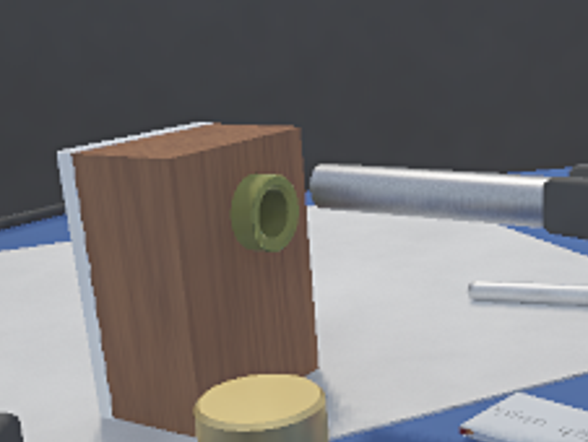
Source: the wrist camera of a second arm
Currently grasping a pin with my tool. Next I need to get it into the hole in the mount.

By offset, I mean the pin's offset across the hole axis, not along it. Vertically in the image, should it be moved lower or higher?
Lower
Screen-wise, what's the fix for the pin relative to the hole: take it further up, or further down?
Take it further down on the screen.
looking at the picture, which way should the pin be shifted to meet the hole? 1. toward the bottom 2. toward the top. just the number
1
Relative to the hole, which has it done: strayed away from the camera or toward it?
away
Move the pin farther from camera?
No
